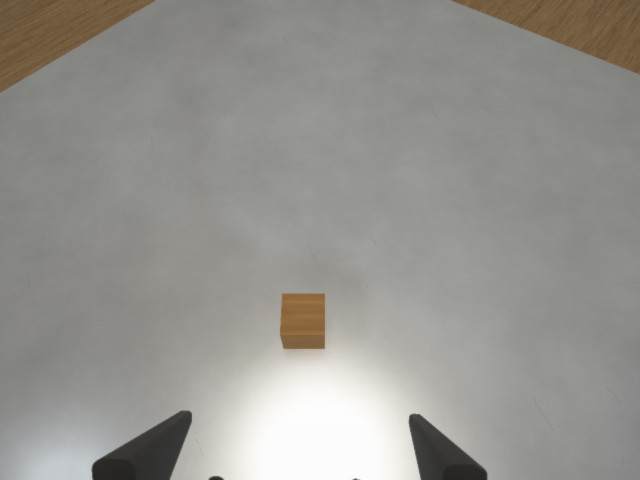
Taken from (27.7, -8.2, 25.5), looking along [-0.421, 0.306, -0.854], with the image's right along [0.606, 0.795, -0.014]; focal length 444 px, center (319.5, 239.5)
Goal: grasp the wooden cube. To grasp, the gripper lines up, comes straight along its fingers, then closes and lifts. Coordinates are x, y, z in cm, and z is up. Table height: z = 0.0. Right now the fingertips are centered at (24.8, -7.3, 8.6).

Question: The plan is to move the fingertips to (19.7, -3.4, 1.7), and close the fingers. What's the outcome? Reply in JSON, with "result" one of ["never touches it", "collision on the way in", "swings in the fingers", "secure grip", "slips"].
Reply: {"result": "secure grip"}

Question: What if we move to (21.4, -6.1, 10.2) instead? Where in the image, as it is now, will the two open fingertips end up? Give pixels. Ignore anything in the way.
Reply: (164, 309) and (374, 311)

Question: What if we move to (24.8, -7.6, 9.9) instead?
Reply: (172, 415) and (408, 419)
